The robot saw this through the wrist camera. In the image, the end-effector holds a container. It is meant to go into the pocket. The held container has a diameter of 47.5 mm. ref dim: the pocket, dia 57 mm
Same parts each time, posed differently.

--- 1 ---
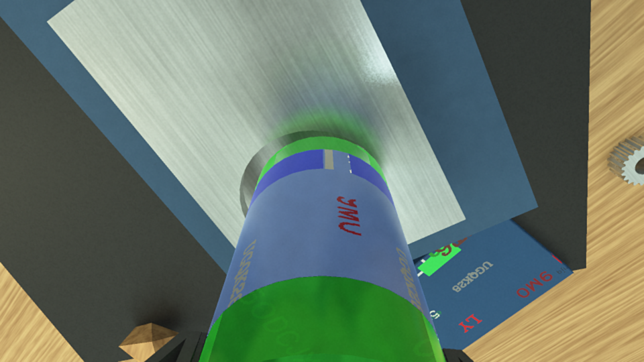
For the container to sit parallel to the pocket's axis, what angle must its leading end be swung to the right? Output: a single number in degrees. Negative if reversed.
0.9
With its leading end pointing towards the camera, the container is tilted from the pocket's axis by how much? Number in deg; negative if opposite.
-0.6
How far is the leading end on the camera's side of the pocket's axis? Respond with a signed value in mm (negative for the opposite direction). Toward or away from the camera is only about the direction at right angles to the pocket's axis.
6

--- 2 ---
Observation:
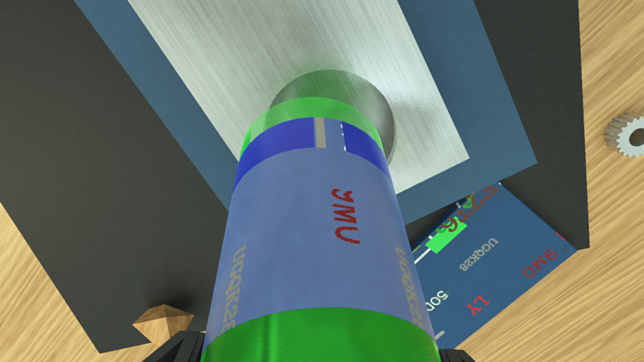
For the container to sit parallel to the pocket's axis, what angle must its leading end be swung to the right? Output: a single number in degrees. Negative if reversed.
5.9
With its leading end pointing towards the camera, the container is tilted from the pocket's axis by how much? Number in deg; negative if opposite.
18.5
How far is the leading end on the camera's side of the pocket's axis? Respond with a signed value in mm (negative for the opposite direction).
3

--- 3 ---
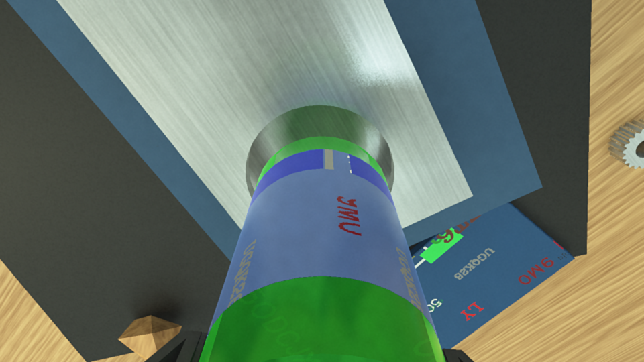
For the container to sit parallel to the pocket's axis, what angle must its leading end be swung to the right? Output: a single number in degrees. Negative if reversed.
0.0
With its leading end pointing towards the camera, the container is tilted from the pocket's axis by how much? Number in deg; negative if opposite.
-0.3
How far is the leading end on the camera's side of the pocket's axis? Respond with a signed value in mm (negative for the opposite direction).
-3

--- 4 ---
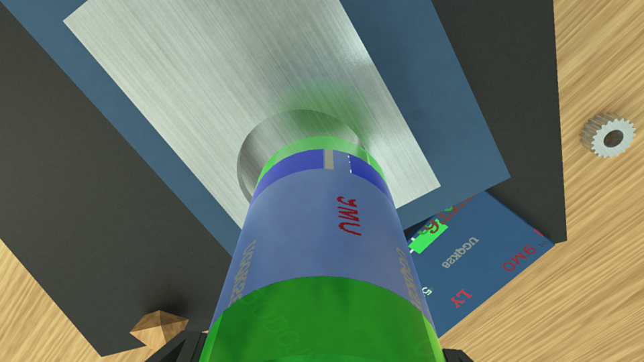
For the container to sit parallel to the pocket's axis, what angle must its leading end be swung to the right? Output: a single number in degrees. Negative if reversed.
0.0
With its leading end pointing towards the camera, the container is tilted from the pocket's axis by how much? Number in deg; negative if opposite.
0.1
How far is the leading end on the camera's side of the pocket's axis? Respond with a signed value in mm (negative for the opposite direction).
4
